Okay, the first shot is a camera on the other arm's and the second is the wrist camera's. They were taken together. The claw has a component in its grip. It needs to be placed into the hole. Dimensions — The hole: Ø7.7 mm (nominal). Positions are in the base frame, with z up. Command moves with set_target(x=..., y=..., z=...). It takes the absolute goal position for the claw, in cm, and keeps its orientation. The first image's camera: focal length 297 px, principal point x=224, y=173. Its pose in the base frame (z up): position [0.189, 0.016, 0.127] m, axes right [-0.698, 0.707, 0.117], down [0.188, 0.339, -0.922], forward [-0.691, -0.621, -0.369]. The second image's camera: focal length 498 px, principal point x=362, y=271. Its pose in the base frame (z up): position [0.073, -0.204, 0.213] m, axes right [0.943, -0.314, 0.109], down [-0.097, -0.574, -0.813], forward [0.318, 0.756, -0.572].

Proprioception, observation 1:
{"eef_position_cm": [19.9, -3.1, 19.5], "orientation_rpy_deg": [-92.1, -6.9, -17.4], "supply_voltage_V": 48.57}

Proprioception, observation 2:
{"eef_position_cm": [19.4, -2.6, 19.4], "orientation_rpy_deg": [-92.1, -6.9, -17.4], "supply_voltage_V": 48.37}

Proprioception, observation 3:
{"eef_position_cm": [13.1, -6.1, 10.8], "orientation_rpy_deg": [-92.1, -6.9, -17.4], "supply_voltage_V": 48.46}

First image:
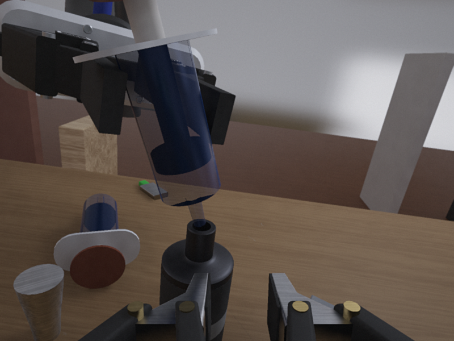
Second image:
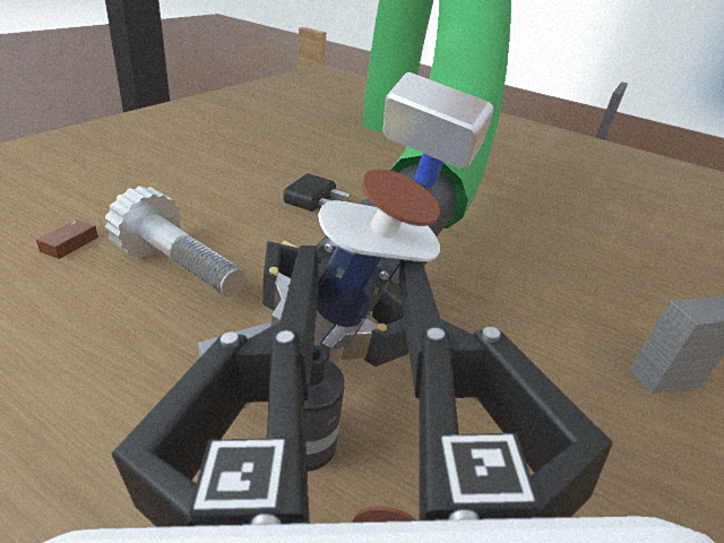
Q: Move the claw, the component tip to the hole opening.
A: set_target(x=12.9, y=-6.2, z=10.6)
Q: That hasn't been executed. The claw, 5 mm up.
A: set_target(x=13.1, y=-6.1, z=11.3)
